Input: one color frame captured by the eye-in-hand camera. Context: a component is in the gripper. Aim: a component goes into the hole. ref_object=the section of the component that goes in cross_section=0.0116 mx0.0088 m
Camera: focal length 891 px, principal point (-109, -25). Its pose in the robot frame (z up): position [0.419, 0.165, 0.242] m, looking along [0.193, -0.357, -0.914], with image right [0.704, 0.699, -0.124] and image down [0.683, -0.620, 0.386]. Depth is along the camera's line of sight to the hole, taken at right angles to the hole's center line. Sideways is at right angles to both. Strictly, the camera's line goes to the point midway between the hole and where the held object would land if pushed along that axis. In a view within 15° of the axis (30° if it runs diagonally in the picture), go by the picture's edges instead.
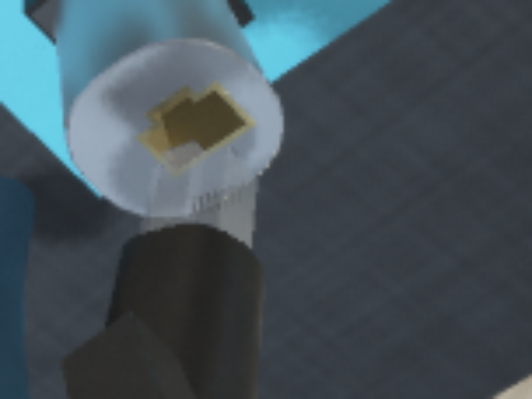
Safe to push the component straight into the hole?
No. Swing the component's rear end 19° right and 8° to the near side, pivoting on its tip. Turn it 3° counterclockwise, as seen from its rear end. Shift the component 0.7 mm right. Then guide it straight in.
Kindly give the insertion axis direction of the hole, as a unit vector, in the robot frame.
[0.00, 0.00, -1.00]
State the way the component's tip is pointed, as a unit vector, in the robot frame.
[0.01, 0.35, -0.94]
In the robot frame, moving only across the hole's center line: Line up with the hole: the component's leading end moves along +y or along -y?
+y
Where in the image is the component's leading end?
(204, 171)
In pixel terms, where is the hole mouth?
(195, 130)
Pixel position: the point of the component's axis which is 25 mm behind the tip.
(180, 332)
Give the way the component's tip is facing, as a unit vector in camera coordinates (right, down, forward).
[0.36, -0.58, 0.73]
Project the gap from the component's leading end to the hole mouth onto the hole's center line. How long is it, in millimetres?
9.1 mm
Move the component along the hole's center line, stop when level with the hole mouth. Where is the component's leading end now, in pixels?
(191, 134)
